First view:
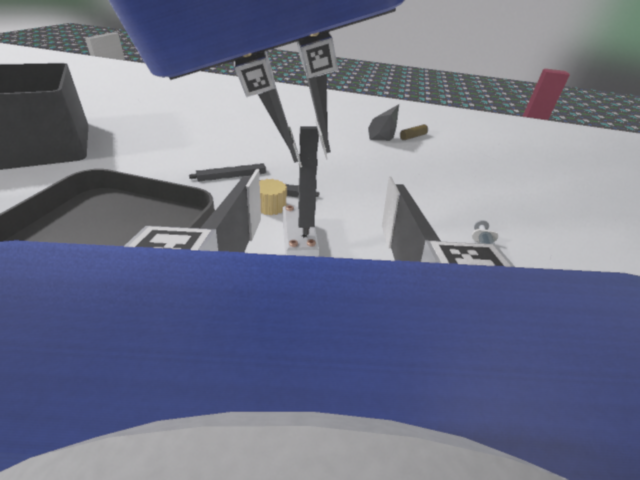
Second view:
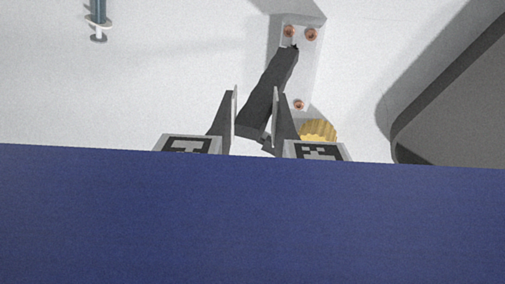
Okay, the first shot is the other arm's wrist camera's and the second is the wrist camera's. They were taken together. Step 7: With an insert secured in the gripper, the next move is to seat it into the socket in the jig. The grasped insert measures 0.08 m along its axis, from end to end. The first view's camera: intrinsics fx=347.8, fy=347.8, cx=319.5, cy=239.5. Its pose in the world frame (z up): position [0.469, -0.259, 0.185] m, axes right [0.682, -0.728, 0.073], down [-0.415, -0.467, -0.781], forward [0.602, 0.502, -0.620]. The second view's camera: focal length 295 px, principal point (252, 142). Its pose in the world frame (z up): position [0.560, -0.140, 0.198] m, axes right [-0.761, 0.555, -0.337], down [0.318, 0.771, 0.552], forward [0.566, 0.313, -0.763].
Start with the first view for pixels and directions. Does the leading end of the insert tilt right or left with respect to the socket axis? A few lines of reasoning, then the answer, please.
Leading end at (306, 234)
50 mm back along its center line: (307, 171)
If it were straight, that would be at (309, 176)
The difference has a component of 2.0 px left
At about 1.45 px/mm, that's 2.0 / 1.45 = 1.4 mm
Its tail end leans asin(1.4 / 50) = 2° that way, so its leading end points right
=> right
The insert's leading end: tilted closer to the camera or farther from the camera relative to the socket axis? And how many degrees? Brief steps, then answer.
If it were straight, the insert would be seen about 52° from end-on
It's seen about 60° from end-on
Its tail end leans 60 - 52 = 8° farther from the camera, so its leading end points closer to the camera
=> 8° closer
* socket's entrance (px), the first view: (304, 235)
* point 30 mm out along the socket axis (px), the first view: (306, 202)
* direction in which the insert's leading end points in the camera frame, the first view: [-0.04, 0.86, 0.51]
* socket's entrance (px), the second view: (294, 48)
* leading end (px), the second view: (291, 48)
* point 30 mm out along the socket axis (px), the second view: (281, 65)
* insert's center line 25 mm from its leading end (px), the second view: (280, 68)
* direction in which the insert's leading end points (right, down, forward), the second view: [0.33, -0.66, 0.67]
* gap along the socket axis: 1.7 mm
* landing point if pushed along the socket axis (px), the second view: (292, 47)
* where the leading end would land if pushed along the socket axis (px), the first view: (306, 235)
